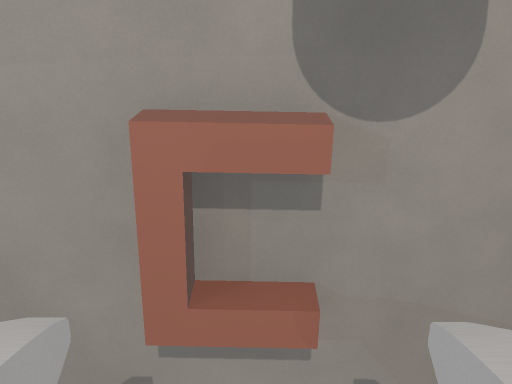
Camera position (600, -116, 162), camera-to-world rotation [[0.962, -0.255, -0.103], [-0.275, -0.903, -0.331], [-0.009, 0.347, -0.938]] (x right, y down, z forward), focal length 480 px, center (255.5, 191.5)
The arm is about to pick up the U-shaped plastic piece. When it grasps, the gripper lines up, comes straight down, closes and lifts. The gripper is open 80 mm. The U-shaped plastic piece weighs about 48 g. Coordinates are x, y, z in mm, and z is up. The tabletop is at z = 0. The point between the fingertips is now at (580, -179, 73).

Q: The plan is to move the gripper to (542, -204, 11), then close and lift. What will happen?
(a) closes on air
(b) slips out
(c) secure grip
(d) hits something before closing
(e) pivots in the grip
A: d

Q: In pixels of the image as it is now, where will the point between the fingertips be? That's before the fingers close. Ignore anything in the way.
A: (172, 305)

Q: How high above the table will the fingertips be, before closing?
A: 11 mm

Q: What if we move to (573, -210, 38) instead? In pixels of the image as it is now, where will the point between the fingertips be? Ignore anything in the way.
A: (260, 348)

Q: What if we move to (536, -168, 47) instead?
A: (86, 278)

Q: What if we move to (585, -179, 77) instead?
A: (274, 338)
